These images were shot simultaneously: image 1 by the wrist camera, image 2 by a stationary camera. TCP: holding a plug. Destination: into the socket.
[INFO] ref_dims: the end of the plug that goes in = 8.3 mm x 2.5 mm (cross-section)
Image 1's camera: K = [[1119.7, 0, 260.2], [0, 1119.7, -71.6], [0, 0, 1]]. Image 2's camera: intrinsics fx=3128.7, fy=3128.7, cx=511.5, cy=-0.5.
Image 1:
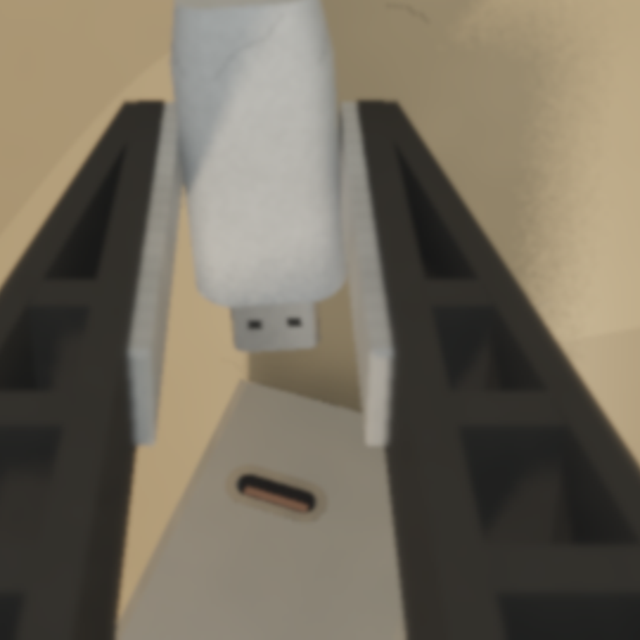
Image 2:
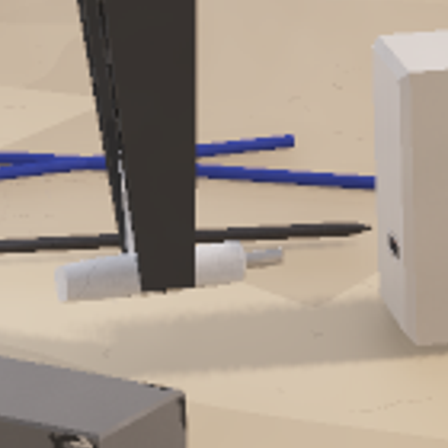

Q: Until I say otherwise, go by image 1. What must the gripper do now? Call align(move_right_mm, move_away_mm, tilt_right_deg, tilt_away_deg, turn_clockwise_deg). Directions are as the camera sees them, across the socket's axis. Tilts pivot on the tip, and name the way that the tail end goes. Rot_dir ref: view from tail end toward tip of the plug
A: align(0.0, 0.0, 4, -2, 20)

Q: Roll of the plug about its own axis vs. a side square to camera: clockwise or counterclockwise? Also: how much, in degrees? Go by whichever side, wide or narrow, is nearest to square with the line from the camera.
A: 2.9° clockwise
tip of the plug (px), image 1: [277, 342]
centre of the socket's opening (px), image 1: [276, 493]
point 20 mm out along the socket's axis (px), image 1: [277, 338]
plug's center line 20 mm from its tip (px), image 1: [260, 160]
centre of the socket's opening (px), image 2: [394, 246]
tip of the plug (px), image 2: [278, 256]
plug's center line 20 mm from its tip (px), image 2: [159, 271]
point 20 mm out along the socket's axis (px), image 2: [275, 257]
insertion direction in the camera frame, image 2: [0.97, -0.07, 0.23]
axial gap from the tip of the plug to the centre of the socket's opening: 20 mm
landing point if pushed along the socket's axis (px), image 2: [394, 246]
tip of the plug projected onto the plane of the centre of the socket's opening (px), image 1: [275, 493]
